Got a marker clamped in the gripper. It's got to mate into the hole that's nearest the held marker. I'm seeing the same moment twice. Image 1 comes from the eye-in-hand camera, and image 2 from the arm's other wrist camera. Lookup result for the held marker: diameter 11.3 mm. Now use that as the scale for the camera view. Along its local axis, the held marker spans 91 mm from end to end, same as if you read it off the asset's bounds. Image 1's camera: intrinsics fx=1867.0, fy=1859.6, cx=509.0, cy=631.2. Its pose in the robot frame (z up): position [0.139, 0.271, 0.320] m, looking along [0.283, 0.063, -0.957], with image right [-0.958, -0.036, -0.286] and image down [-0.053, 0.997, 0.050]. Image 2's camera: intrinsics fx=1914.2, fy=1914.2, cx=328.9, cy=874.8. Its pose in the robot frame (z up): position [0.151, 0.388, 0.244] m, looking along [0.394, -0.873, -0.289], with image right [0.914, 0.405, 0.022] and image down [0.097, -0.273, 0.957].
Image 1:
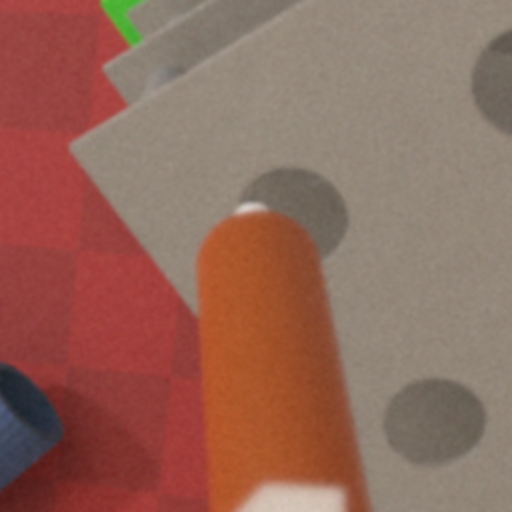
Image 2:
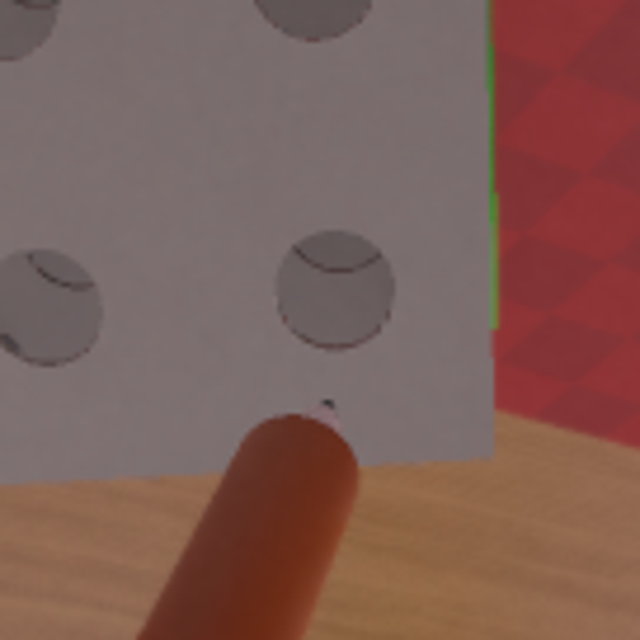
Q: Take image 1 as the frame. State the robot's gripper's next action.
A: Swing the marker's tail end 7 deg to the left and 5 deg further from the camera, pivoting on its leading end. Shift the marker 4 mm to the right and 6 mm further from the camera. Then push it straight in.
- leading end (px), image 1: [250, 204]
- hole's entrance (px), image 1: [292, 220]
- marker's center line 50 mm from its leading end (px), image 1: [280, 434]
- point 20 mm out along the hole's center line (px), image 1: [278, 306]
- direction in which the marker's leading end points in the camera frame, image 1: [-0.16, -0.54, 0.82]
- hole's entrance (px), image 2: [335, 291]
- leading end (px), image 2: [328, 405]
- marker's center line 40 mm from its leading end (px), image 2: [243, 593]
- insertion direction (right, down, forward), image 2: [0.02, -0.58, 0.81]
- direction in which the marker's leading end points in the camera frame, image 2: [0.17, -0.57, 0.81]
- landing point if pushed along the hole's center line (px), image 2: [331, 363]
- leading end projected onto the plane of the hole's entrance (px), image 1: [259, 160]
